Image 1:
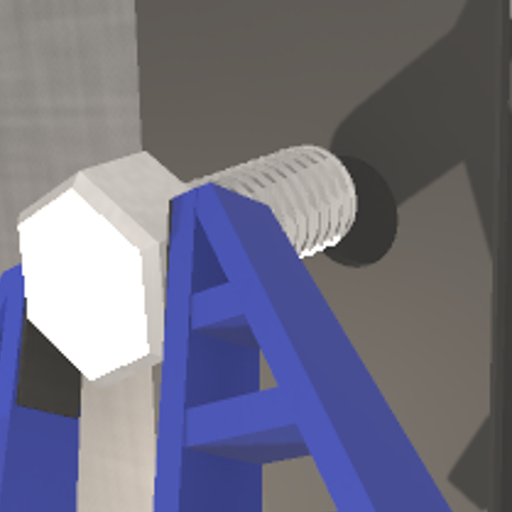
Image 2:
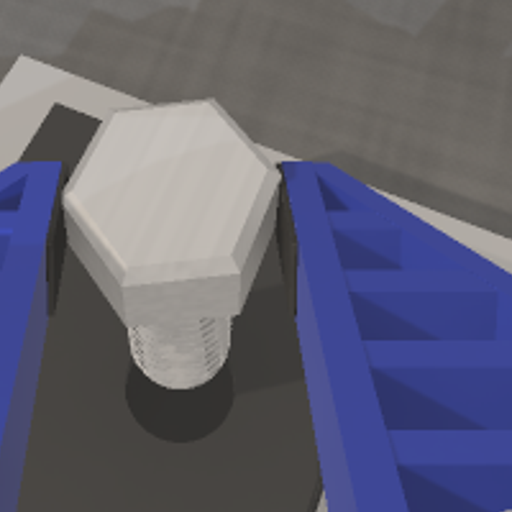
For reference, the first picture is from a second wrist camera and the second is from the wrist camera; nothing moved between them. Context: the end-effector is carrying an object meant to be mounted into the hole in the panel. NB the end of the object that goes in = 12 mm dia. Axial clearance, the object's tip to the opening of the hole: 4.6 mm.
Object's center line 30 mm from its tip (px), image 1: [126, 268]
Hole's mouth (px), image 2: [180, 383]

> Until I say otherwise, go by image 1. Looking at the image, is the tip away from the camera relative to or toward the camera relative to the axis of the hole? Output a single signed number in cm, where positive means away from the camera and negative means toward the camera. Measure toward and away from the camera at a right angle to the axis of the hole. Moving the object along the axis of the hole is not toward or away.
+0.01
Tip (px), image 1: [315, 194]
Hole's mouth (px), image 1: [348, 212]

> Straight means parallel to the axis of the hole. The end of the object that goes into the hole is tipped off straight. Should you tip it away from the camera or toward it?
away

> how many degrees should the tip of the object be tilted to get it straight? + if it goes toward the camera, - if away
-2°

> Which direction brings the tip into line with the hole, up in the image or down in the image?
Down
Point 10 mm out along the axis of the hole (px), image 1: [295, 230]
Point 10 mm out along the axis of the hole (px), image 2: [180, 344]
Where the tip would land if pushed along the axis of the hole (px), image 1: [339, 186]
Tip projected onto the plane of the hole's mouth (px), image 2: [180, 357]
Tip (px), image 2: [180, 339]
